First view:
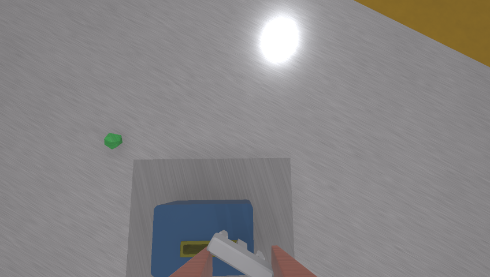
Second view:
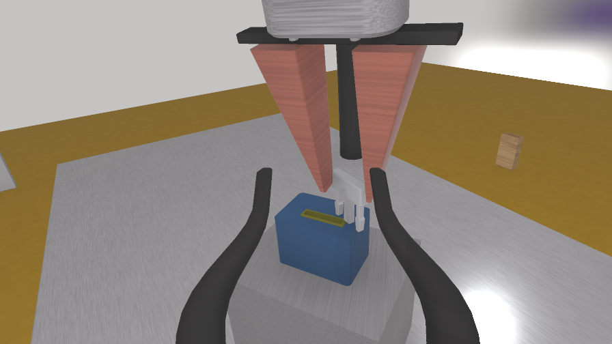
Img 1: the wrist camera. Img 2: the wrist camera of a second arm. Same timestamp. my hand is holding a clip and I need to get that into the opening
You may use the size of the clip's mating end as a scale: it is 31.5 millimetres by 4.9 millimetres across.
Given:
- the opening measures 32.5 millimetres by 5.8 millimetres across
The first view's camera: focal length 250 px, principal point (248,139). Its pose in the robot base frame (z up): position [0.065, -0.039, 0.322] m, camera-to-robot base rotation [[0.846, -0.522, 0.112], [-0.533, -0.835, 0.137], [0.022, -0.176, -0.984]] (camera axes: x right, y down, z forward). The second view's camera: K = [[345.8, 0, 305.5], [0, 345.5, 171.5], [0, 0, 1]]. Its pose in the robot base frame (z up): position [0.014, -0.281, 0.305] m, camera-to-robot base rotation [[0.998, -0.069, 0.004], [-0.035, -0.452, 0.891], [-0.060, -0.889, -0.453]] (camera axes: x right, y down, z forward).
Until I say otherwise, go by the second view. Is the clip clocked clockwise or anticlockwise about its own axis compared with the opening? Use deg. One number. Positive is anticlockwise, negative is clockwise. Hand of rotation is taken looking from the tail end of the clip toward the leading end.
-30
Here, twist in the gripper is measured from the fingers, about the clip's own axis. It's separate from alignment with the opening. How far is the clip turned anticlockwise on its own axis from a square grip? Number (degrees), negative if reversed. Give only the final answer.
-30
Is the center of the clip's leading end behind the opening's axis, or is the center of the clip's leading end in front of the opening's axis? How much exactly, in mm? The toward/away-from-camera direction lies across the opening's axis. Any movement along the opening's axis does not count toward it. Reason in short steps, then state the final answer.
The second view: leading end at (349,221), opening at (323,216)
The first view: leading end at (240,244), opening at (208,249)
Let g be the gap along the axis, d the offset away from the second view's camera, and s the offset to the right in the second view
s ≈ 19.2 mm
In the second view it looks -4.1 mm out along the axis: 0.82 g + 0.57 d - 0.02 s = -4.1
In the first view it looks 16.5 mm across the axis (right is positive): -0.82 d + 0.58 s = 16.5
Solving: g = 0.0 mm, d = -6.5 mm
=> In front, 6.5 mm
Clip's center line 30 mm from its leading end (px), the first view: (240,258)
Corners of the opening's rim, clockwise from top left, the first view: (183,244), (234,243), (234,253), (182,254)
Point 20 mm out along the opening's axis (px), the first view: (204,258)
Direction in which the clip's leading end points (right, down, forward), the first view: [-0.02, 0.18, 0.98]
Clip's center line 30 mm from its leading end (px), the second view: (349,186)
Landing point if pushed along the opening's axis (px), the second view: (349,221)
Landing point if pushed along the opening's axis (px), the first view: (240,244)
